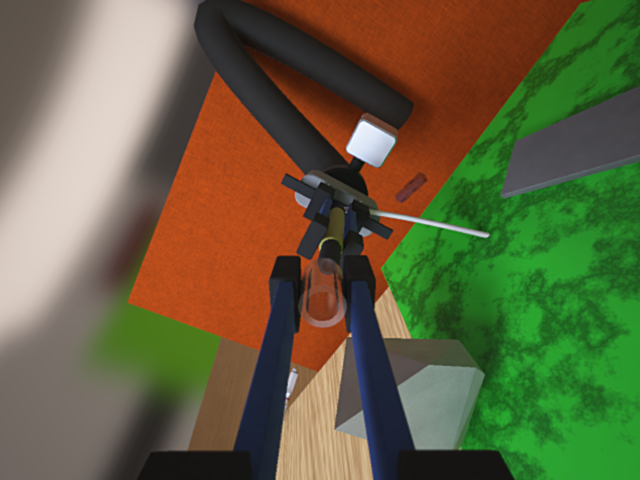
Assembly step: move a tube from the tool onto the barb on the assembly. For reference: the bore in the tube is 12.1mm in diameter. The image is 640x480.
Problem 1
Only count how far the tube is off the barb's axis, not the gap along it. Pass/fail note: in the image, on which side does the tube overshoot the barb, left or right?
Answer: Left

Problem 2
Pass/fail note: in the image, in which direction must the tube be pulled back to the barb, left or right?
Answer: Right

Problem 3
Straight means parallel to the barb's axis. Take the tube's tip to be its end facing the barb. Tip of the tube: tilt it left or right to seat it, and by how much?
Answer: Right by 5°

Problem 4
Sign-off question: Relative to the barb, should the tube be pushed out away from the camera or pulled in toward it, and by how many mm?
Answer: Out away from the camera, 2.7 mm
